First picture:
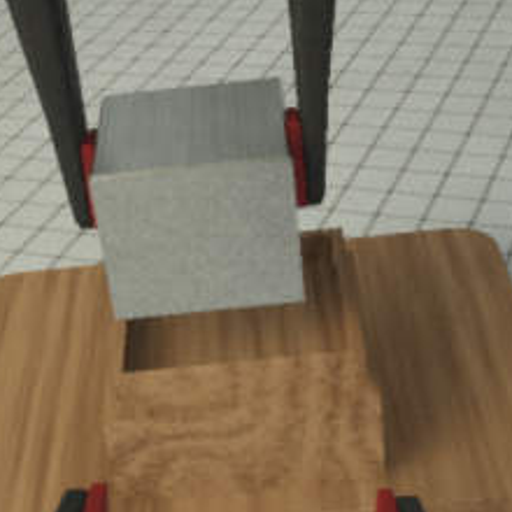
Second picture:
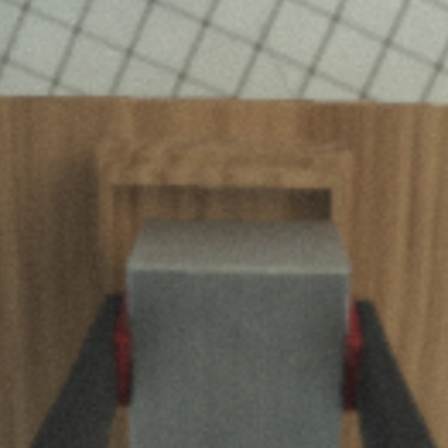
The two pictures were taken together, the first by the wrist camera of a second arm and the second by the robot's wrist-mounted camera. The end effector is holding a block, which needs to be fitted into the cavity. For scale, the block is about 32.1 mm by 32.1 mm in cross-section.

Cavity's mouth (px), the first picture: [233, 299]
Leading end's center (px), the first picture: [209, 264]
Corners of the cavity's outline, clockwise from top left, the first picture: [132, 254], [331, 234], [350, 350], [121, 373]
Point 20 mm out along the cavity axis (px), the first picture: [220, 203]
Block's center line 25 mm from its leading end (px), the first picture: [192, 137]
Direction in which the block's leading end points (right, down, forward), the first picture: [0.10, 0.81, 0.57]
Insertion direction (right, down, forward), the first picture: [0.11, 0.81, 0.57]
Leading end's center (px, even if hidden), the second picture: [238, 307]
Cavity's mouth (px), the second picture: [220, 291]
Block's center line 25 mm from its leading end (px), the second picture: [237, 364]
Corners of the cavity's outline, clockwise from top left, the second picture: [111, 183], [332, 188], [322, 390], [115, 385]
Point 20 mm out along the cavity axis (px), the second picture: [217, 330]
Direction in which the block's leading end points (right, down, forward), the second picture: [0.01, -0.22, 0.98]
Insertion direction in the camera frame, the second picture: [0.01, -0.22, 0.98]
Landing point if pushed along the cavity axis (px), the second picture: [239, 293]
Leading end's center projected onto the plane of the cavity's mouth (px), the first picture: [214, 299]

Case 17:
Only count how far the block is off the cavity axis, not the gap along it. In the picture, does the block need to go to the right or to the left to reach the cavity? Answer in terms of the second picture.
It needs to go to the left.

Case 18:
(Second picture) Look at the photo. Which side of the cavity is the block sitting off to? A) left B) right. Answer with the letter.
B

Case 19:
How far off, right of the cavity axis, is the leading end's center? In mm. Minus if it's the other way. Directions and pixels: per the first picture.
-3.4

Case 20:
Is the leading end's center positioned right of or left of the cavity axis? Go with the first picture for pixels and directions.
Left
